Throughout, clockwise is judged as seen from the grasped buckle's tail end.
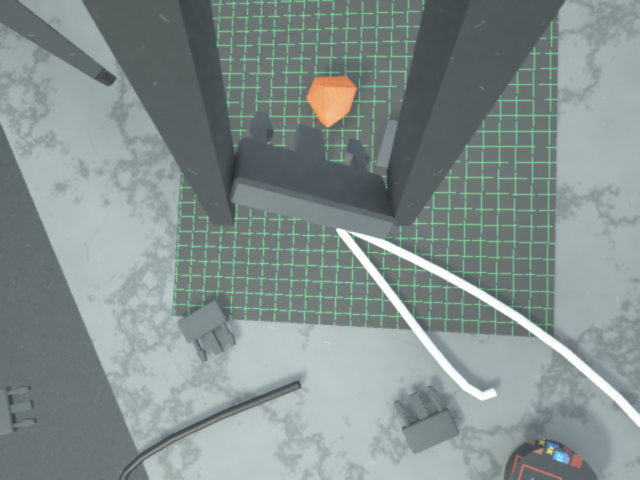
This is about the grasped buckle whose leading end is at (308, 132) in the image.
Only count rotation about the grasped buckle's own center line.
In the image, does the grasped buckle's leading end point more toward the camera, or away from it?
Away
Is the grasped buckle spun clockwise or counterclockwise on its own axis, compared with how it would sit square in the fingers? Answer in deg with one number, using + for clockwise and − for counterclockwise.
17.7
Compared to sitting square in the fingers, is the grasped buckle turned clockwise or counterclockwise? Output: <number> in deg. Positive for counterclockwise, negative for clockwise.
-17.7
